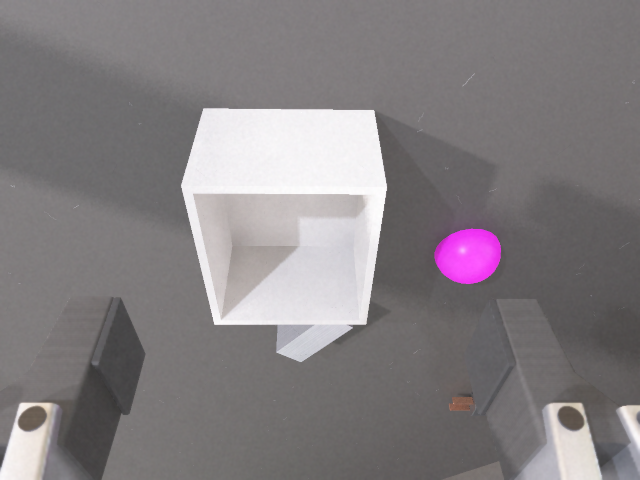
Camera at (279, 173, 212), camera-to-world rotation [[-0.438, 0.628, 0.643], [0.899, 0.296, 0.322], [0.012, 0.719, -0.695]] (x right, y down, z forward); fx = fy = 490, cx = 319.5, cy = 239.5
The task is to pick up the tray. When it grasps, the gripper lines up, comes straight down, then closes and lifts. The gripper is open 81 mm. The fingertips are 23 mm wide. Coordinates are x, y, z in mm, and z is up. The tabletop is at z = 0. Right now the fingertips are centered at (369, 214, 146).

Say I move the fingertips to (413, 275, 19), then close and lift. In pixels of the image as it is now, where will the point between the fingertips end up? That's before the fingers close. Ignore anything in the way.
(378, 192)

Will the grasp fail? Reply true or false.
false

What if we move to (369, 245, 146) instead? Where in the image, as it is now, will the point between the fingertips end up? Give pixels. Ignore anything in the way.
(412, 355)

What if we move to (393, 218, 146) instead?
(282, 375)

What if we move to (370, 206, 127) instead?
(275, 261)
